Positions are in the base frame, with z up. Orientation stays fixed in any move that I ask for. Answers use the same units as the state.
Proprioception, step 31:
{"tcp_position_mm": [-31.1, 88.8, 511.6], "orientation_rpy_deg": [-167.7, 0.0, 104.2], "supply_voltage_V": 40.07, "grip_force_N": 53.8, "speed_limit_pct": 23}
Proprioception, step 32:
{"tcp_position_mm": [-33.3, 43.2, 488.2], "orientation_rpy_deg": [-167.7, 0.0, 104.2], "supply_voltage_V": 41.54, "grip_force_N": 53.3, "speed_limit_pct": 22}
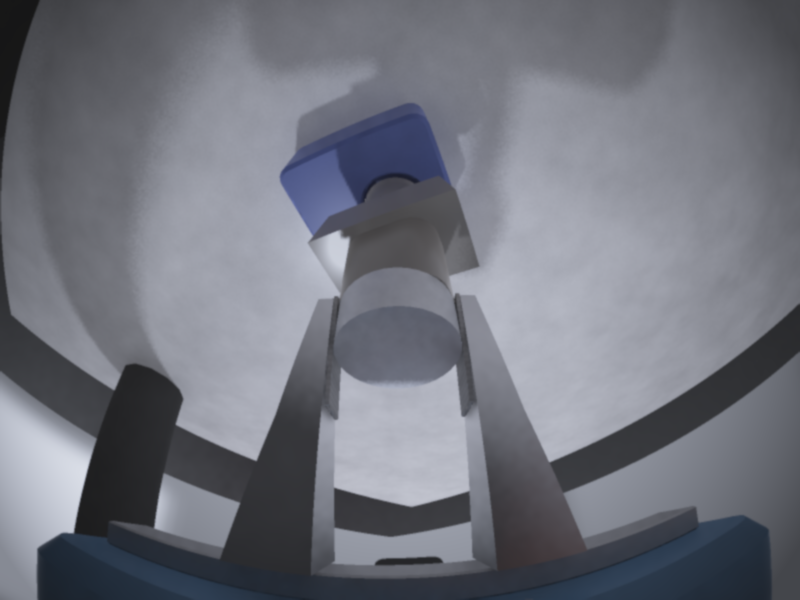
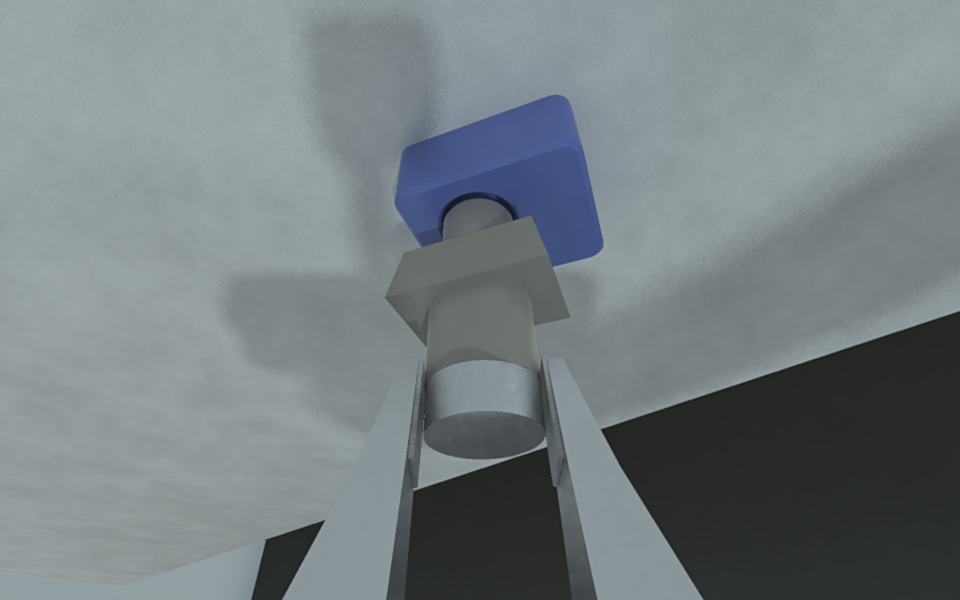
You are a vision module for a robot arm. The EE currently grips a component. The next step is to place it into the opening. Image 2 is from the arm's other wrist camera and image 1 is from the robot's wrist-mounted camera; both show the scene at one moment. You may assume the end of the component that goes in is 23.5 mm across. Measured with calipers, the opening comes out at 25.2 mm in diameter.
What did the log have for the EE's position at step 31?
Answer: [-31.1, 88.8, 511.6]

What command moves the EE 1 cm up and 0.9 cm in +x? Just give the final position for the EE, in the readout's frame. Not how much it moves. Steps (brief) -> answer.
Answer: Now at [-33.3, 43.2, 488.2]
Move by [9.0, 0.0, 10.0]
x: -33.3 + 9.0 = -24.3
y: 43.2 + 0.0 = 43.2
z: 488.2 + 10.0 = 498.2
So: [-24.3, 43.2, 498.2]
